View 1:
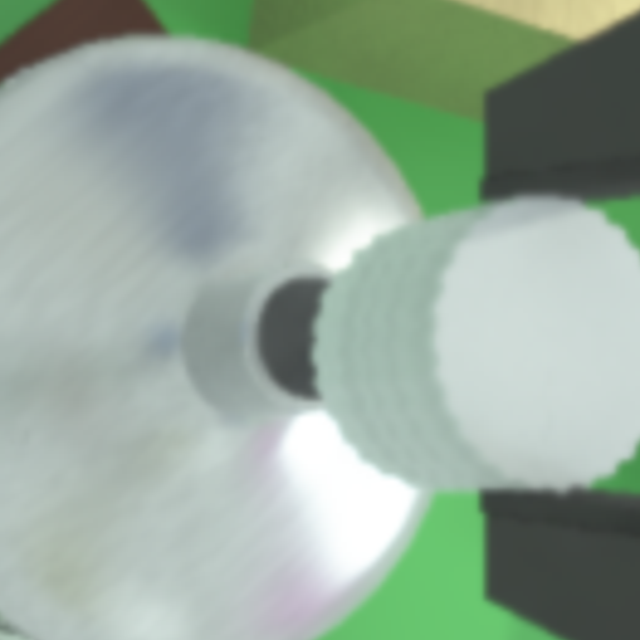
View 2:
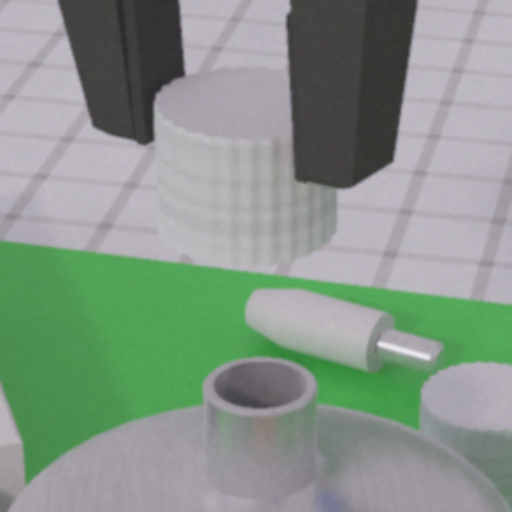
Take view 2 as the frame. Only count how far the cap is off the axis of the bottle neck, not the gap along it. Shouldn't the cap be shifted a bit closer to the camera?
Yes
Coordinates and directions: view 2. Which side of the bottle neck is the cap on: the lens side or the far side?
the far side
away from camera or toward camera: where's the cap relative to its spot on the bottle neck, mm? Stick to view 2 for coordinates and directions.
away from camera, 2.9 mm
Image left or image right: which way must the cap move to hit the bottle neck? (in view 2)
Image right
